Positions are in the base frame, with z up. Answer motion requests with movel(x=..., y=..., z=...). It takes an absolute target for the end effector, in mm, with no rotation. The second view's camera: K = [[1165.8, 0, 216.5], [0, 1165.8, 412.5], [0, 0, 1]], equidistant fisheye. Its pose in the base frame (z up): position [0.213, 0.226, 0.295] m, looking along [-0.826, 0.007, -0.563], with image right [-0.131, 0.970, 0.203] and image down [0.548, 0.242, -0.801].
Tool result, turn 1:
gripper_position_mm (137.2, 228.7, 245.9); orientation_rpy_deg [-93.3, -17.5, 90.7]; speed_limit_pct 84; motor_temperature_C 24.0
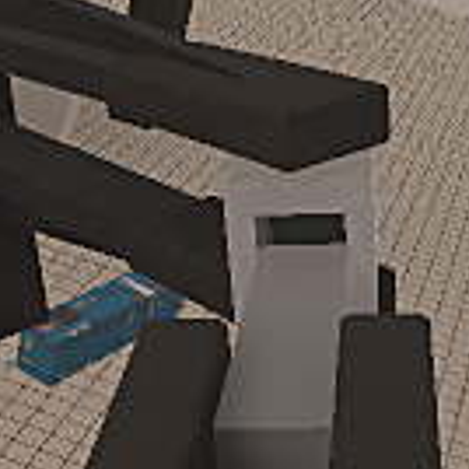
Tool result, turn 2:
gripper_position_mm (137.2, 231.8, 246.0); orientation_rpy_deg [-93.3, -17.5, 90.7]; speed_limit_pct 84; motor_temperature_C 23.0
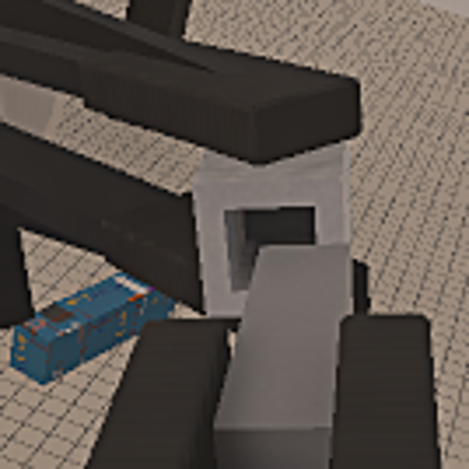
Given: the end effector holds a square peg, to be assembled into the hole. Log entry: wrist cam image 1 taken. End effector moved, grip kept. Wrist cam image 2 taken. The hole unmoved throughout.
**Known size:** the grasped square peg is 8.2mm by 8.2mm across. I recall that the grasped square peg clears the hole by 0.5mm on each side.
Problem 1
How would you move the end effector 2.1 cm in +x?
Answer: movel(x=158.2, y=231.8, z=246.0)

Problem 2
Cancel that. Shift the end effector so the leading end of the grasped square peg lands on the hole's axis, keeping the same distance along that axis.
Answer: movel(x=137.3, y=228.0, z=244.1)

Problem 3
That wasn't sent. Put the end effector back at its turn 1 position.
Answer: movel(x=137.2, y=228.7, z=245.9)
